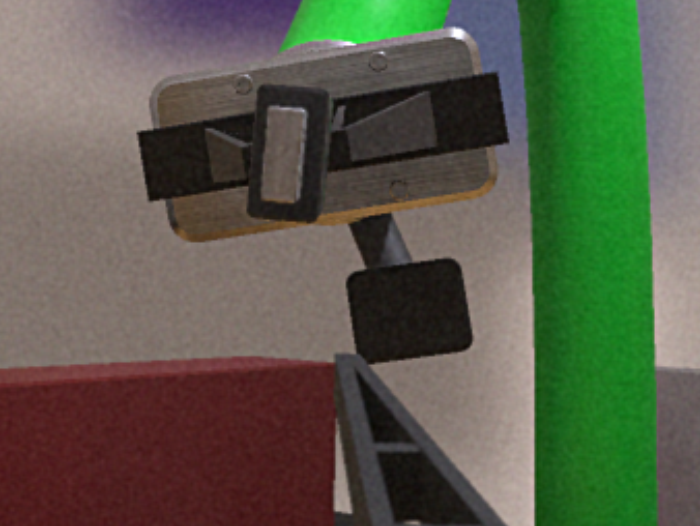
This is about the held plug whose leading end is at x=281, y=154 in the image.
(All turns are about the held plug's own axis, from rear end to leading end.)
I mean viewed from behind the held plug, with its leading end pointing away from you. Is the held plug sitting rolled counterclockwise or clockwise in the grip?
Counterclockwise

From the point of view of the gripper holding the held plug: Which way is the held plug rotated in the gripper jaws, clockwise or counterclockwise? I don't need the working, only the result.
Counterclockwise
